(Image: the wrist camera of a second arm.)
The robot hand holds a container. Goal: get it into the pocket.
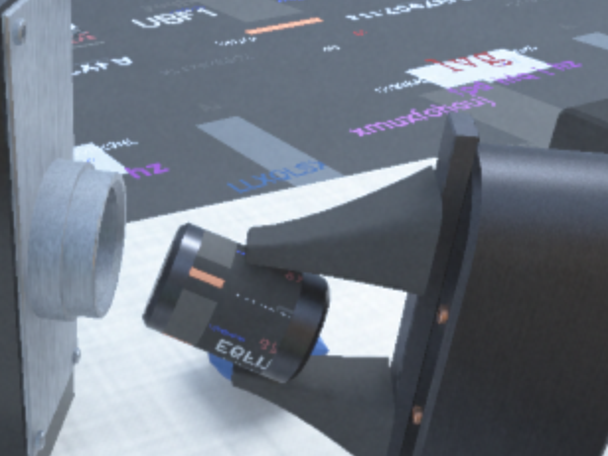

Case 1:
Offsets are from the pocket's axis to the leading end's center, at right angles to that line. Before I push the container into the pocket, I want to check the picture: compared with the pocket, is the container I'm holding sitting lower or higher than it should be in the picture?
lower

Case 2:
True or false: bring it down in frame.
False

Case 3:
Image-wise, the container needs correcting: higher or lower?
Higher

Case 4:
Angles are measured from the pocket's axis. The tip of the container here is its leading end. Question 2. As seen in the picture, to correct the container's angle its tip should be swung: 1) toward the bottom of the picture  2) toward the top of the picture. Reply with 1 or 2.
1

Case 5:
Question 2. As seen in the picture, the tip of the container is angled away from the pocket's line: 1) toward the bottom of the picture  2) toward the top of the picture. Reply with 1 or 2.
2

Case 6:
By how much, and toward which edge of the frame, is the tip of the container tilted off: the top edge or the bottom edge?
15.2° toward the top edge

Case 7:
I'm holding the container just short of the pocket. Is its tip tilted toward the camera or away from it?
Toward the camera.

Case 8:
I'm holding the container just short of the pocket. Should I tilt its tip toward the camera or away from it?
Away from the camera.
